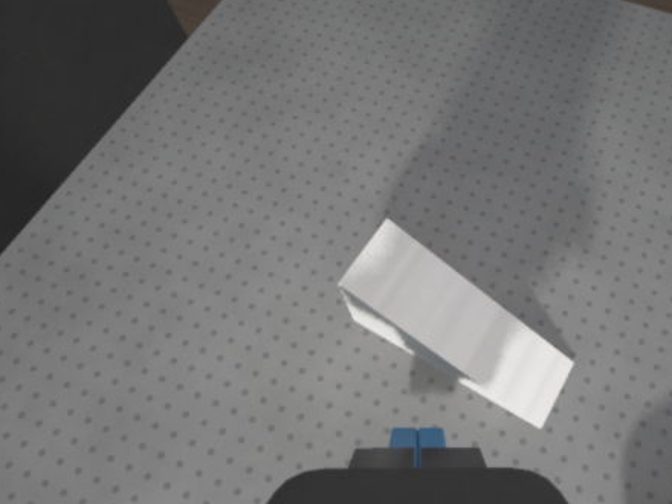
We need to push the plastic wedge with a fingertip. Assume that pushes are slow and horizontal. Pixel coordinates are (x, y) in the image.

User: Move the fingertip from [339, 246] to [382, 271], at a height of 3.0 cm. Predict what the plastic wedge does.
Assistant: It slides along with almost no turn.

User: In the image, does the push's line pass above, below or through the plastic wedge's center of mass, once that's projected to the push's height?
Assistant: Through it

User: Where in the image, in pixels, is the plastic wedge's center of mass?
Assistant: [436, 317]
